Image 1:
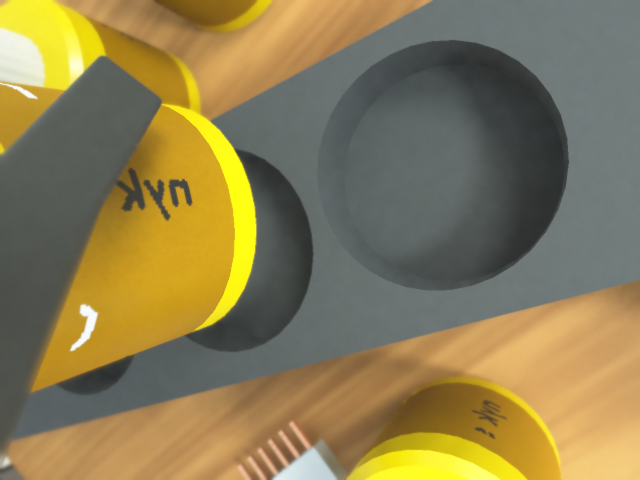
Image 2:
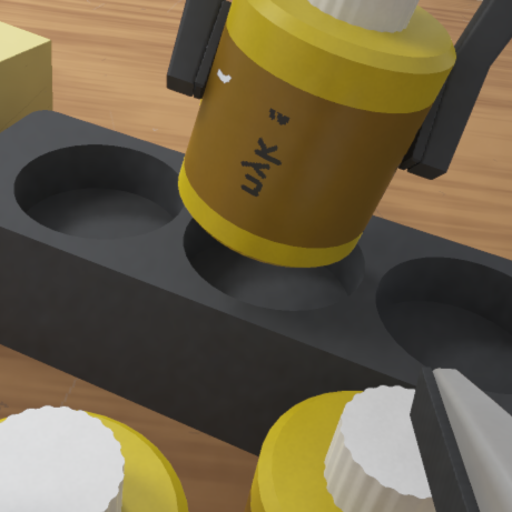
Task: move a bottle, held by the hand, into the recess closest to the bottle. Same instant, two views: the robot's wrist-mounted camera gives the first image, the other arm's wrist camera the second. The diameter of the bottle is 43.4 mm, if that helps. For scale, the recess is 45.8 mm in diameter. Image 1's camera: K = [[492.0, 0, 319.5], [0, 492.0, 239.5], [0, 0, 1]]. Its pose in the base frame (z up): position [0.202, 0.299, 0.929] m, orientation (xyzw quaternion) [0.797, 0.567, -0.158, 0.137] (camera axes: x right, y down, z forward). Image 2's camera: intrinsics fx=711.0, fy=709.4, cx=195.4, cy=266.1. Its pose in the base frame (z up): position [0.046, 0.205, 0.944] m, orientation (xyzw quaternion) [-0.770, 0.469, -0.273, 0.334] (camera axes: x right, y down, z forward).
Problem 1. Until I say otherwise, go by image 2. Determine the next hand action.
Tilt the bottle's back end 9 deg left, pivoting on its leading end. Shift the bottle 3.7 mm right and 5.8 mm away from the camera. Then slide it straight in.

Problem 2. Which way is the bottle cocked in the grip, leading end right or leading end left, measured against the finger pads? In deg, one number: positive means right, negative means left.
0
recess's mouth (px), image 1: [220, 250]
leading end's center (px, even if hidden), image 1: [176, 220]
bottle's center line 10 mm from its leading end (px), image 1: [133, 225]
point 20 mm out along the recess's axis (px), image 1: [157, 257]
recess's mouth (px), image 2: [274, 248]
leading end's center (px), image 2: [266, 209]
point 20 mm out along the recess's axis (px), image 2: [289, 180]
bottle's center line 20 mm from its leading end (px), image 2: [297, 136]
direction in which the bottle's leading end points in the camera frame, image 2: [-0.26, 0.73, 0.63]
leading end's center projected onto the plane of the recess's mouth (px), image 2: [256, 259]
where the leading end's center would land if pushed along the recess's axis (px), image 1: [220, 219]
